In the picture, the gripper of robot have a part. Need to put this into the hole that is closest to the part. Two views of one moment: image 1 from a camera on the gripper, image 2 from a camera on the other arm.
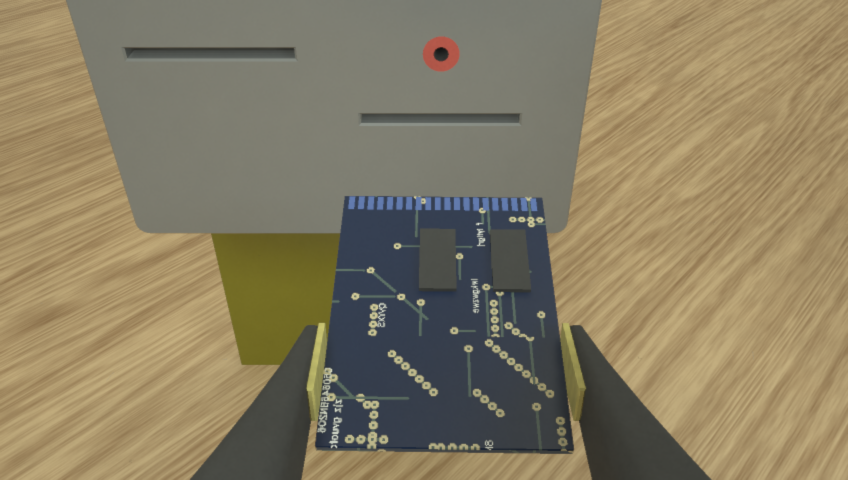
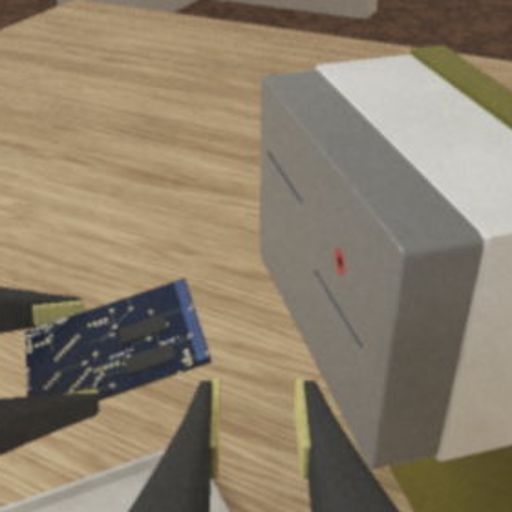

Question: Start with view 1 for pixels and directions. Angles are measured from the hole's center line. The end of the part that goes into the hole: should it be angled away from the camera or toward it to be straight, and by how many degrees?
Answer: Away from the camera, 12°
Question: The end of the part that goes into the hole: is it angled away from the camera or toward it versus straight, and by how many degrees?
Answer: Toward the camera, 12°
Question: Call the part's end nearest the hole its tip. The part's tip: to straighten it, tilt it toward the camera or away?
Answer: Away, by 12°.
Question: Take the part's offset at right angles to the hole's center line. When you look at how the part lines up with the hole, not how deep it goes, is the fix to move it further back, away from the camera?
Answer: Yes
